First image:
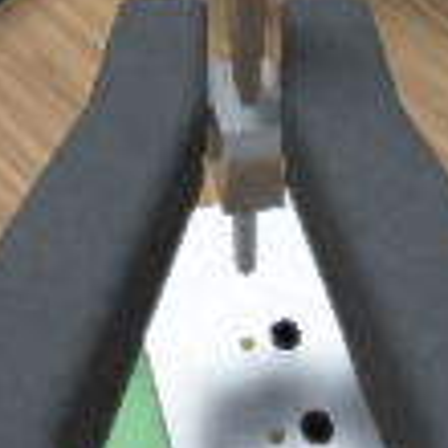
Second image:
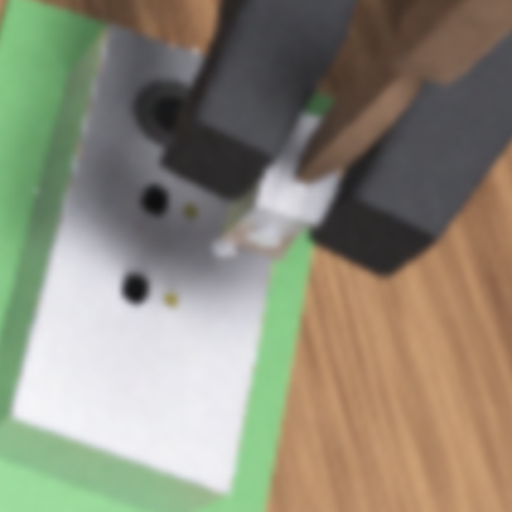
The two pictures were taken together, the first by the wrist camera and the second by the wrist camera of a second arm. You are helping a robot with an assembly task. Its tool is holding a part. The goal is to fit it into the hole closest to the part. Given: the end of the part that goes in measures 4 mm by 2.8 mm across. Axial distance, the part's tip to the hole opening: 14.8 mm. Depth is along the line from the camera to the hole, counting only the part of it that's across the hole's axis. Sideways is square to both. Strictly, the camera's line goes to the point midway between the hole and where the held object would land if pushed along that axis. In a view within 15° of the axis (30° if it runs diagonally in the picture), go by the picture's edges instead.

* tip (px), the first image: [245, 267]
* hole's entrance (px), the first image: [285, 334]
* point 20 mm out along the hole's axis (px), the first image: [272, 221]
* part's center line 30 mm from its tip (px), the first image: [245, 43]
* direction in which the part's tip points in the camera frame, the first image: [0.00, 0.81, 0.58]
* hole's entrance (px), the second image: [135, 288]
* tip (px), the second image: [224, 245]
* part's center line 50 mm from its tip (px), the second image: [424, 51]
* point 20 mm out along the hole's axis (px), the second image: [212, 223]
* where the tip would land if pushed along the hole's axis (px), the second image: [166, 291]
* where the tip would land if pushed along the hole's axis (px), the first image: [256, 349]

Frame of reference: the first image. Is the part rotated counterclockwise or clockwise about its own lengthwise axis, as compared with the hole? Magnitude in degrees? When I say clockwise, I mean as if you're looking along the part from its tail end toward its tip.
Can't tell exactly from this view: somewhere between 21.0° clockwise and 15.0° counterclockwise. A closer look or another angle would help.

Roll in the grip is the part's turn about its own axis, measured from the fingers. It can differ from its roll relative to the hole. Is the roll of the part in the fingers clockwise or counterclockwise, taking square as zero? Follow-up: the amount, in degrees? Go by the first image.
Can't tell exactly from this view: somewhere between 0.0° and 36.0° counterclockwise. I'd look again from closer, or from another side.

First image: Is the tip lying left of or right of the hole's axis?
left

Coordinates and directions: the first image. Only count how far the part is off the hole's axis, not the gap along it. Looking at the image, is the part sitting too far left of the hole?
Yes

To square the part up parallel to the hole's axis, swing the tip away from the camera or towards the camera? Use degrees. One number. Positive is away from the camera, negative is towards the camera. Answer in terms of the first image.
7.1

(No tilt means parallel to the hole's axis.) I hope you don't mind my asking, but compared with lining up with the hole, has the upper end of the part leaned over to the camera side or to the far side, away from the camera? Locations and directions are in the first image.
Far side

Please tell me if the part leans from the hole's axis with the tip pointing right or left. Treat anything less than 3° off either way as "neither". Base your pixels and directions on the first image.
left

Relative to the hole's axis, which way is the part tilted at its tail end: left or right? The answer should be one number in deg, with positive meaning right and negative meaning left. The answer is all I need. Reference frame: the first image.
5.6
